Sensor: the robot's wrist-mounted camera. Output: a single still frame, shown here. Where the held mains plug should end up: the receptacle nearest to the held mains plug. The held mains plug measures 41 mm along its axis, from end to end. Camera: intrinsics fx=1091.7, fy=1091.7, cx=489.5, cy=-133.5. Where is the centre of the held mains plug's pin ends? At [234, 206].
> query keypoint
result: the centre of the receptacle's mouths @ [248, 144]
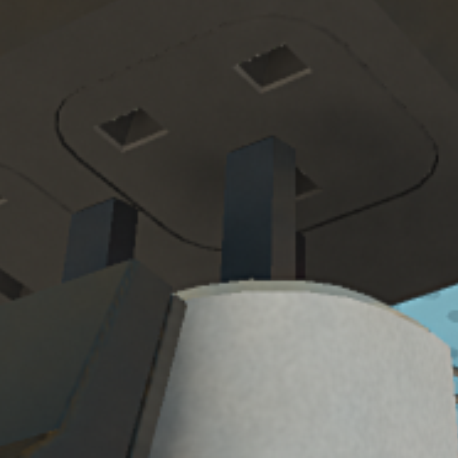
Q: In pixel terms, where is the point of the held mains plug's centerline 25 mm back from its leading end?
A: [225, 435]
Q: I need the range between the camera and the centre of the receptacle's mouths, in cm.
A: 14.5 cm
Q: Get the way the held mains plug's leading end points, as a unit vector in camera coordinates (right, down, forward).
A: [-0.11, -0.74, 0.66]
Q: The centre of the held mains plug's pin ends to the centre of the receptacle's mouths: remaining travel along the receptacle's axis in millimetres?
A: 9 mm
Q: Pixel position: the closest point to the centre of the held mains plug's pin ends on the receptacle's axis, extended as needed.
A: [234, 206]
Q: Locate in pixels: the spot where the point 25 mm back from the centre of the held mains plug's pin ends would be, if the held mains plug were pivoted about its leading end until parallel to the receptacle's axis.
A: [185, 417]
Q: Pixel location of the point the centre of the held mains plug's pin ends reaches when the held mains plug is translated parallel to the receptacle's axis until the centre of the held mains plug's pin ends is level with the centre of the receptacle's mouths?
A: [249, 145]
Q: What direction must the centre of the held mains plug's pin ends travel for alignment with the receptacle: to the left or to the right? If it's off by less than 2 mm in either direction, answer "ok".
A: ok
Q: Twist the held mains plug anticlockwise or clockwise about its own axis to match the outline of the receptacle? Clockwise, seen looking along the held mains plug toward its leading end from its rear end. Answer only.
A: Anticlockwise
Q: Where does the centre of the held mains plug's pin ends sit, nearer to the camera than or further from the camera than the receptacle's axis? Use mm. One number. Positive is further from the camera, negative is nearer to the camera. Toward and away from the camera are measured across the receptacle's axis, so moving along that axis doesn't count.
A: 0
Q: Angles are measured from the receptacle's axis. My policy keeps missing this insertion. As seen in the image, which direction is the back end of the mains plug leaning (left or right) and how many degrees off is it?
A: Right, 10 degrees
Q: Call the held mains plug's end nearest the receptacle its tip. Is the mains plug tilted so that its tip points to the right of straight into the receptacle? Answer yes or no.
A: no
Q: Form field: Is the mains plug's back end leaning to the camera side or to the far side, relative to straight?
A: The back end leans 9° to the far side.
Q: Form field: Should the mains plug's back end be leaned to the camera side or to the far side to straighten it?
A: The back end should be leaned 9° to the camera side.
